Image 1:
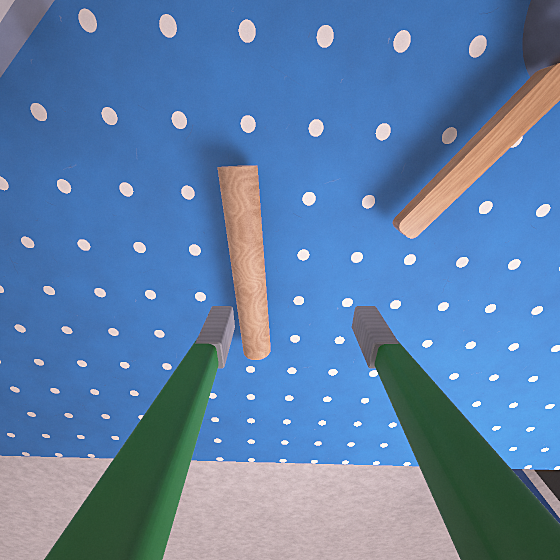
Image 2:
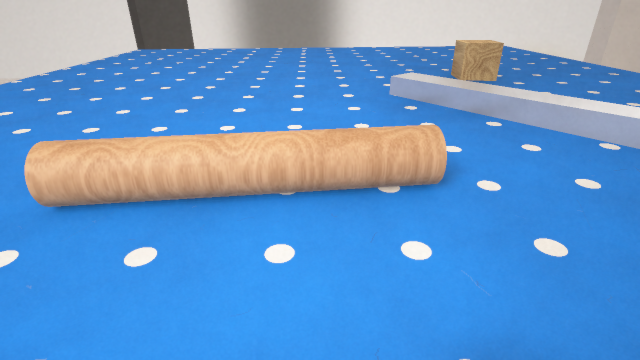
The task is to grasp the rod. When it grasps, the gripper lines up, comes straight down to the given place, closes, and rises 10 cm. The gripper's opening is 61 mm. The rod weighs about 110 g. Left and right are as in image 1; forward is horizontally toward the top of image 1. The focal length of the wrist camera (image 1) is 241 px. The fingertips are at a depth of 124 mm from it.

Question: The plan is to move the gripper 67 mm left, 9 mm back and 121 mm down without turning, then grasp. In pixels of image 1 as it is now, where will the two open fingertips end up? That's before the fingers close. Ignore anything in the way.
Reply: (187, 251) and (249, 251)

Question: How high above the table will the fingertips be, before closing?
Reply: 21 mm

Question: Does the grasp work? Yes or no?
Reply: No
